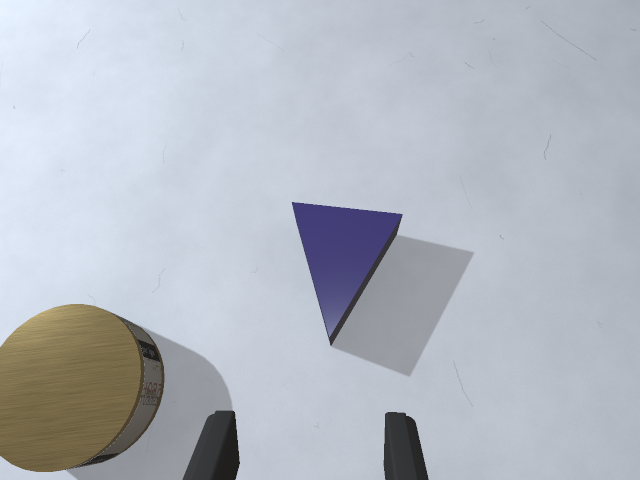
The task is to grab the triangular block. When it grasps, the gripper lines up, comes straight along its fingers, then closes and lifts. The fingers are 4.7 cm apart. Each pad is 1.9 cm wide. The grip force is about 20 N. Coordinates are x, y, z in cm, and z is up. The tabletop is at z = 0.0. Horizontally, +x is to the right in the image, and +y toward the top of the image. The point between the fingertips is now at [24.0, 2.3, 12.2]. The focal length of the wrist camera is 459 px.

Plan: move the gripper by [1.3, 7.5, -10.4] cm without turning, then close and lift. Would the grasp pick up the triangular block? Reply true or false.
true

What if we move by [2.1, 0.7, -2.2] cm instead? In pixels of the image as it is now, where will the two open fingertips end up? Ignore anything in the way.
[306, 413] and [434, 415]

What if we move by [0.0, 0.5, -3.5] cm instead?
[257, 420] and [375, 422]

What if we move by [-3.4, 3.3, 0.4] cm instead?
[143, 332] and [279, 332]

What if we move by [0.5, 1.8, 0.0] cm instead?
[254, 380] and [395, 381]
